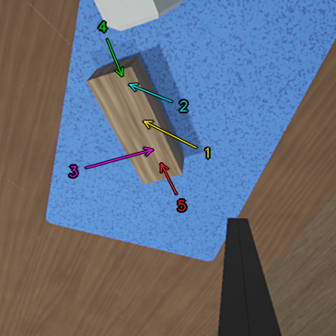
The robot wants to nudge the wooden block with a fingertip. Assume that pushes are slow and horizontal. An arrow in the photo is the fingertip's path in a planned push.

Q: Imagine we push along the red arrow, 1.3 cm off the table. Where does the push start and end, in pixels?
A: From (176, 194) to (161, 163)

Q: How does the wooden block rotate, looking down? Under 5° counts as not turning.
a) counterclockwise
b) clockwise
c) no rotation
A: c
